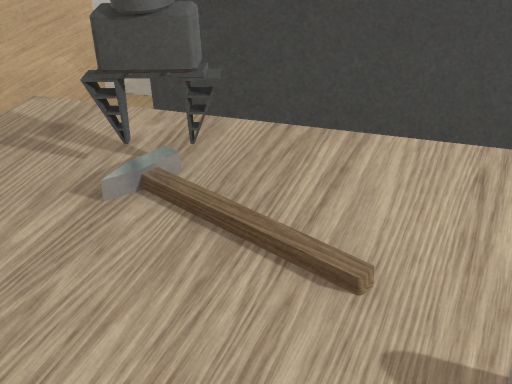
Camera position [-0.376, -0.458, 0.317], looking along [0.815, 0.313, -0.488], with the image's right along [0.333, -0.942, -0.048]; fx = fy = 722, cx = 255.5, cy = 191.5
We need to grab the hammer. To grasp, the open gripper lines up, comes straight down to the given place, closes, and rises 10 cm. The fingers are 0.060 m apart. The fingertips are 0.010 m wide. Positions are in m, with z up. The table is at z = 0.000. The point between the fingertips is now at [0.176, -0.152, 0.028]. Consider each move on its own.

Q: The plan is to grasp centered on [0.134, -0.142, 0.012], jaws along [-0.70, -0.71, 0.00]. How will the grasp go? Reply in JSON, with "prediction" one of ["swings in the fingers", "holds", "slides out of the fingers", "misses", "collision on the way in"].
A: {"prediction": "holds"}

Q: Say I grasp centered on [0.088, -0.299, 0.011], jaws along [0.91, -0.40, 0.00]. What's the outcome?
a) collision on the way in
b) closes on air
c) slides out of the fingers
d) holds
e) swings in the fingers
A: e

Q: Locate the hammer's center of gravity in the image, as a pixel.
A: [160, 178]

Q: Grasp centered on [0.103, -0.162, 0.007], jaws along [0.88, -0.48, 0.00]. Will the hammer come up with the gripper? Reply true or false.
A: false

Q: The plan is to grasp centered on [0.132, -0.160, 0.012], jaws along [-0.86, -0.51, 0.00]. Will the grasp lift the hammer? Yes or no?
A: No

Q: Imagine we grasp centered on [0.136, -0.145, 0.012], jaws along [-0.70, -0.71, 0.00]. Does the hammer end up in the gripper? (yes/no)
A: yes

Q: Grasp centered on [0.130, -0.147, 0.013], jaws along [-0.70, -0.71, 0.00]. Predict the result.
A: It's held firmly, and lifts cleanly.

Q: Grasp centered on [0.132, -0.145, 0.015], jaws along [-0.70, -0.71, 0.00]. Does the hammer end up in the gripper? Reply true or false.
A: true

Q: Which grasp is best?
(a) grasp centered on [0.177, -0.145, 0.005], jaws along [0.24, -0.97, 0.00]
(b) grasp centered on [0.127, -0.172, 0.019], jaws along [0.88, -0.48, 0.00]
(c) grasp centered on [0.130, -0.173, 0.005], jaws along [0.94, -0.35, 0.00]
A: (c)
